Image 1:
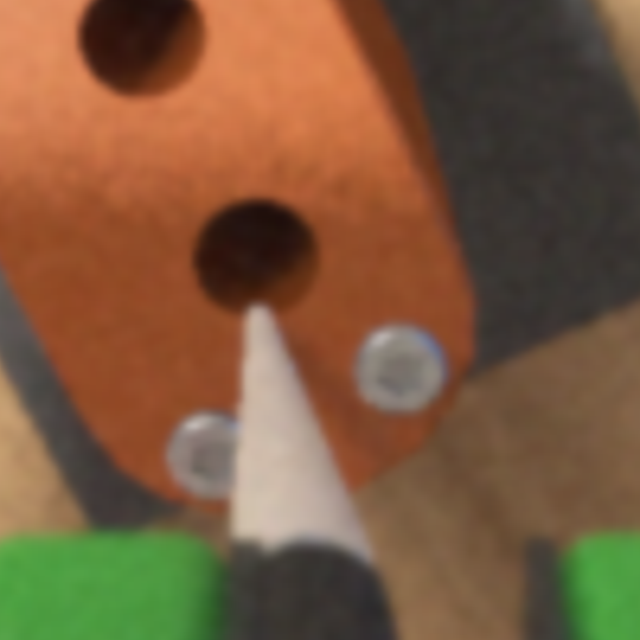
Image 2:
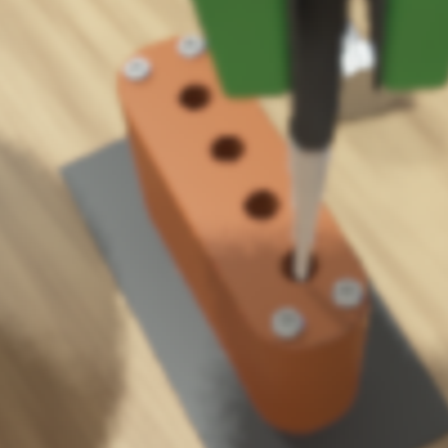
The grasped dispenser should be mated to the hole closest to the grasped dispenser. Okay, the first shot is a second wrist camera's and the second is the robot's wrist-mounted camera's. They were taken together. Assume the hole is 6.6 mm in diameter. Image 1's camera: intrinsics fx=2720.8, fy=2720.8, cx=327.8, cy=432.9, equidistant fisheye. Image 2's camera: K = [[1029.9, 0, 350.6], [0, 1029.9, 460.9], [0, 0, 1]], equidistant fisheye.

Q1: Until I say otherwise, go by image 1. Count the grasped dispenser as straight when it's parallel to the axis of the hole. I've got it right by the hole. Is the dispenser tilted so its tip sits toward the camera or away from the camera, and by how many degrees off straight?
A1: Tip away from the camera, 1.8°
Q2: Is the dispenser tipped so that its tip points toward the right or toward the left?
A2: Its tip points toward the left.
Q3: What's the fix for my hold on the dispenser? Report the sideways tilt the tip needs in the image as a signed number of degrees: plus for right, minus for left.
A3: 2.1°
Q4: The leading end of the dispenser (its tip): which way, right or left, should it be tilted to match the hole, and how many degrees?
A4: Right, 2.1°
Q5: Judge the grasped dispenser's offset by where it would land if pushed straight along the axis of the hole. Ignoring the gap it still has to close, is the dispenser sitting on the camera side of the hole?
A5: No
